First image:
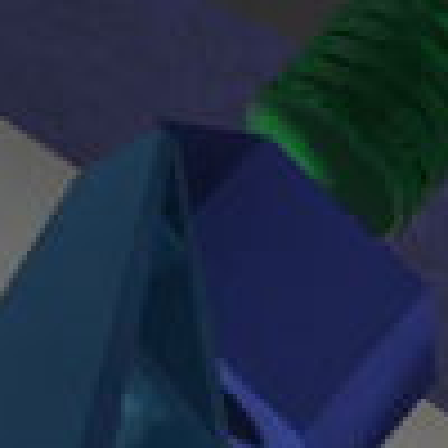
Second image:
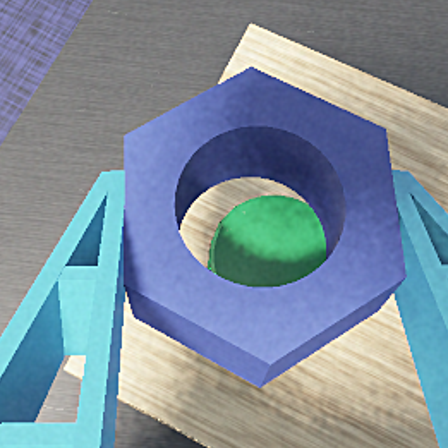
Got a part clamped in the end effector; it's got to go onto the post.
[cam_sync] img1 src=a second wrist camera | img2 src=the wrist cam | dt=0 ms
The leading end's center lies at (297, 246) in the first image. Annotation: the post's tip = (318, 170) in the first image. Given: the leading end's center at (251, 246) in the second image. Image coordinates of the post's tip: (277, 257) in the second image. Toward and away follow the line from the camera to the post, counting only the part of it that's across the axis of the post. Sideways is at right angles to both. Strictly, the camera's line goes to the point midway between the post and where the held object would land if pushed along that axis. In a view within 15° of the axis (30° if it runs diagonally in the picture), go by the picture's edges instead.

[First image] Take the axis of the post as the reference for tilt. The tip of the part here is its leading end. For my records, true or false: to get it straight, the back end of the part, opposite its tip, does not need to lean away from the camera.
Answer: True

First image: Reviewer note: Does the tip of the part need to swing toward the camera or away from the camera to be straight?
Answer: The tip needs to swing 2° away from the camera.

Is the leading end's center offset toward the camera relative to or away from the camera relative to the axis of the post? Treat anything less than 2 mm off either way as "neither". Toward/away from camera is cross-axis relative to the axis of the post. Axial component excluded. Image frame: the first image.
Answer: away

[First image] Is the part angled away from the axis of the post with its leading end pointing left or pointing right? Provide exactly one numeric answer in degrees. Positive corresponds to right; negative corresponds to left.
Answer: 0
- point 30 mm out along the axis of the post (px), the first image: (149, 353)
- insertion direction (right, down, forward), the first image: [0.67, -0.67, 0.31]
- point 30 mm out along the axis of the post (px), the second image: (299, 203)
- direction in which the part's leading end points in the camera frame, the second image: [0.01, 0.44, 0.90]
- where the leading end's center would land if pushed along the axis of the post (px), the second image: (248, 258)
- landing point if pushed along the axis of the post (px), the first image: (339, 200)

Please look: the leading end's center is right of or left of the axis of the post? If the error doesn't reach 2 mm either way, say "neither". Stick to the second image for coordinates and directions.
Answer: left

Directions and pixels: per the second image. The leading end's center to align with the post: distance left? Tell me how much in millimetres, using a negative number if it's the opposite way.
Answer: -4.6
